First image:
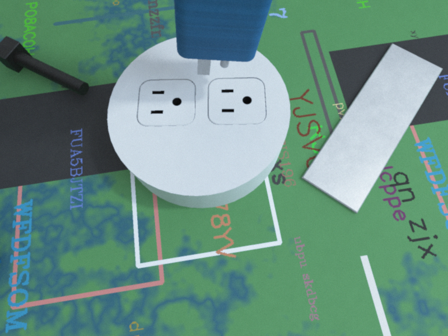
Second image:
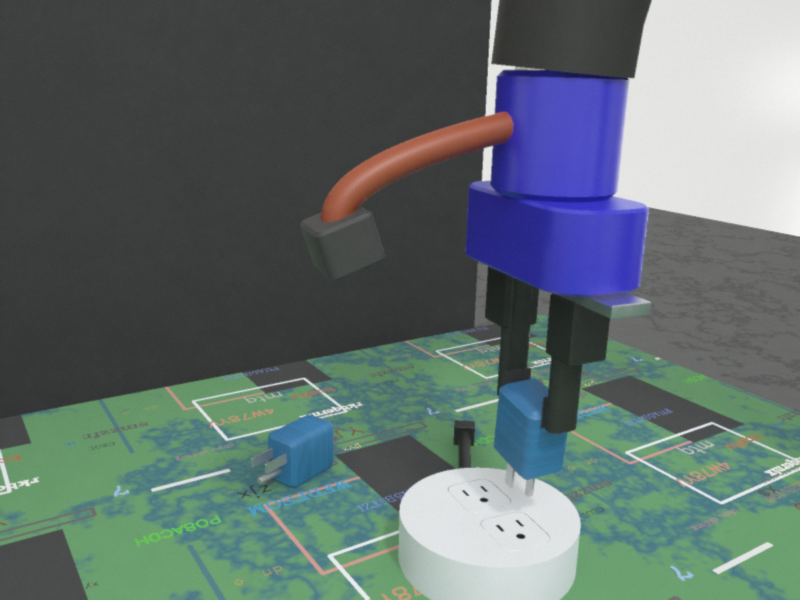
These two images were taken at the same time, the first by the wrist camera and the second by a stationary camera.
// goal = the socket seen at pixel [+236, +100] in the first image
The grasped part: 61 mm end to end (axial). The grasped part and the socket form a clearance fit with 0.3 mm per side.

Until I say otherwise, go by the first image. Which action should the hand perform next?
Swing the grasped part's rear end 7 degrees to the left and 2 degrees further from the camera, pivoting on its tip. Shift the grasped part 12 mm to the right and 12 mm nearer to the camera. Then slide it straight in.
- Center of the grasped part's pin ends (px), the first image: (213, 64)
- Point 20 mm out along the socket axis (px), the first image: (237, 79)
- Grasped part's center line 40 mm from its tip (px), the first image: (220, 4)
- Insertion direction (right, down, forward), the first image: [0.02, 0.33, 0.94]
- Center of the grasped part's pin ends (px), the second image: (523, 488)
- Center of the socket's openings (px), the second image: (514, 530)
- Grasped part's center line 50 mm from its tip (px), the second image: (532, 412)
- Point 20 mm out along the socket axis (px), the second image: (517, 498)
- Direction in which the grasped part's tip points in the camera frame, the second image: [-0.04, 0.91, 0.40]
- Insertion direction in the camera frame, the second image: [-0.03, 0.96, 0.28]
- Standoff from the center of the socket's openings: 17 mm
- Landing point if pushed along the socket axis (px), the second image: (521, 514)
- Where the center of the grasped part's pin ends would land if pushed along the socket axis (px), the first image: (214, 82)
